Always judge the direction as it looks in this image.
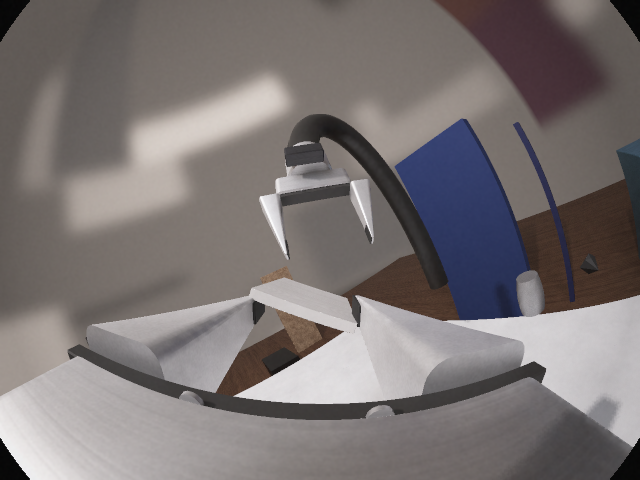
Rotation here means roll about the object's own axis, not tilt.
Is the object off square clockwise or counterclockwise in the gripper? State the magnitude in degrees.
clockwise, 17 degrees
